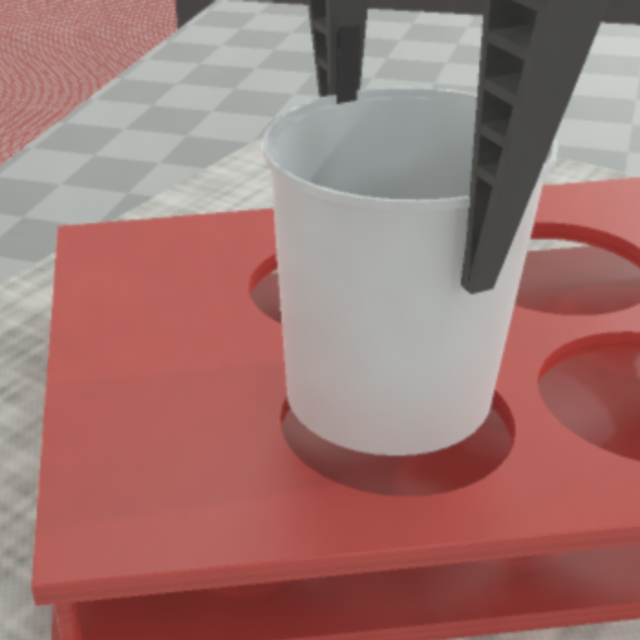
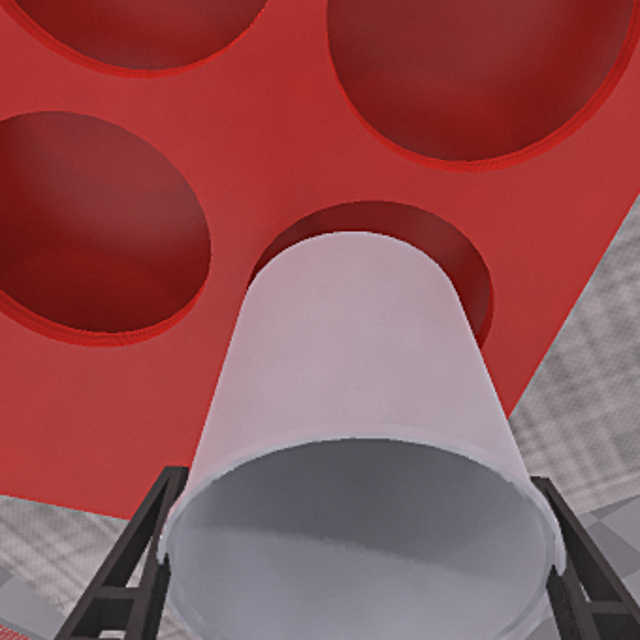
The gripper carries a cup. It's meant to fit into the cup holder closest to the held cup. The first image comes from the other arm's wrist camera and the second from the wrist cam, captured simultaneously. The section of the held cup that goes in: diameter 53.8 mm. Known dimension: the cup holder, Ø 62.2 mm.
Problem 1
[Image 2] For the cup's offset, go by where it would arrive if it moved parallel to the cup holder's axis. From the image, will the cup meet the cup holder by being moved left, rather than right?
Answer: No
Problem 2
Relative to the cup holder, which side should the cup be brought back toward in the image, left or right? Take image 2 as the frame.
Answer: Right
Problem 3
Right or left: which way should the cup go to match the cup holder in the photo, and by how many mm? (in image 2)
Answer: Right, 4.7 mm
